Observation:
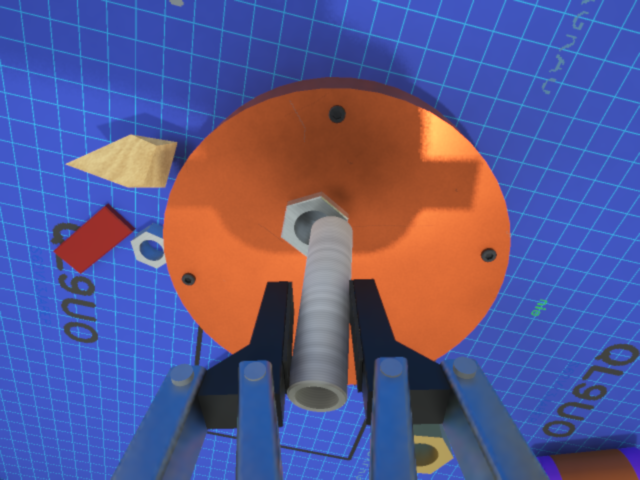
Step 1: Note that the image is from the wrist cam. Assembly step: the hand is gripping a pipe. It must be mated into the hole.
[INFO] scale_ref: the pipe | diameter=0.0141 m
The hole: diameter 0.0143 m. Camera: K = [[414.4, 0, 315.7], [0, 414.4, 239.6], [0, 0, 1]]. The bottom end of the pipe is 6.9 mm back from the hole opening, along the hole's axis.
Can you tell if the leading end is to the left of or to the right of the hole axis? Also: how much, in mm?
6.3 mm right
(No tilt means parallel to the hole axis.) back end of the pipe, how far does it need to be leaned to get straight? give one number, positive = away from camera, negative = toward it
-12°
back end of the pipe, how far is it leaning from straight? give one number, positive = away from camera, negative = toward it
+12°
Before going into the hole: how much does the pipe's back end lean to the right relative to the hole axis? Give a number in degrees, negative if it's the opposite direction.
-1
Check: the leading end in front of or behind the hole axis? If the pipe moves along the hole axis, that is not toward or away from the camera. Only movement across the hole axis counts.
In front
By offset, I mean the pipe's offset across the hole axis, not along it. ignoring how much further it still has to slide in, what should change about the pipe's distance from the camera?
make it farther
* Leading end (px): (331, 232)
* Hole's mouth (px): (314, 228)
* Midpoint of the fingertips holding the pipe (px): (321, 295)
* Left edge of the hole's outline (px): (294, 226)
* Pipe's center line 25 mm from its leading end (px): (326, 287)
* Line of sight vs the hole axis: 28°
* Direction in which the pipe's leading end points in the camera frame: [0.09, -0.66, 0.75]
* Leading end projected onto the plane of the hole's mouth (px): (332, 223)
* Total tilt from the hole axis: 12°
